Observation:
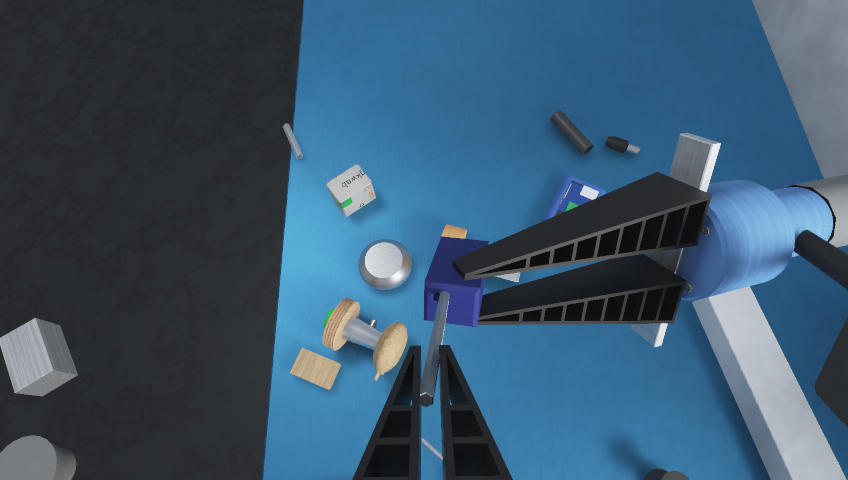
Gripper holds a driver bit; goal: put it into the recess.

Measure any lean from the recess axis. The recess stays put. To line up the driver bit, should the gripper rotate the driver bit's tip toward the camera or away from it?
Rotate the tip 15° toward the camera.
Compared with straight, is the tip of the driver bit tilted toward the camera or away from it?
The tip is tilted 15° away from the camera.
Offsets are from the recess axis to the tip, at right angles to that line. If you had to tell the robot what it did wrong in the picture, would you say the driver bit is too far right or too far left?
I'd say it's too far right.
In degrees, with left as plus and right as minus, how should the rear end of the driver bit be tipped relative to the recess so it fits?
+2°
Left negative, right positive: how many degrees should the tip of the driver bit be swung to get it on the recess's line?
2°
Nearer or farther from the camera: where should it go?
farther
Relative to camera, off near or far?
Near
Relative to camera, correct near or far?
Far
